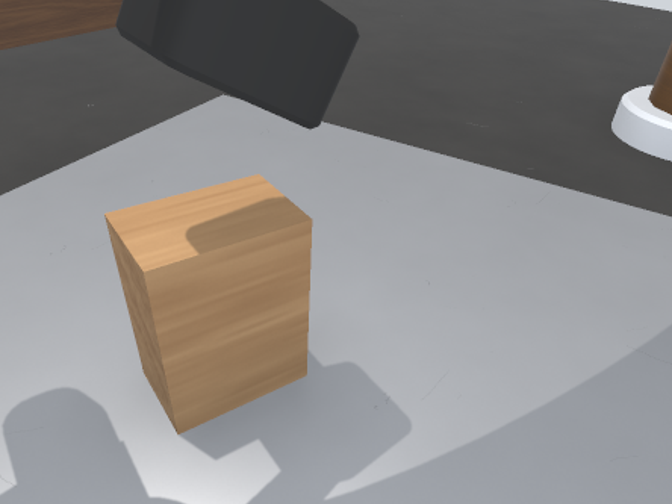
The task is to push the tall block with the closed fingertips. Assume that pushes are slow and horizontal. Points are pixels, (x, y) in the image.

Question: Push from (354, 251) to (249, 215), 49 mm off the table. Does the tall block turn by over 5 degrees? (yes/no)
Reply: yes
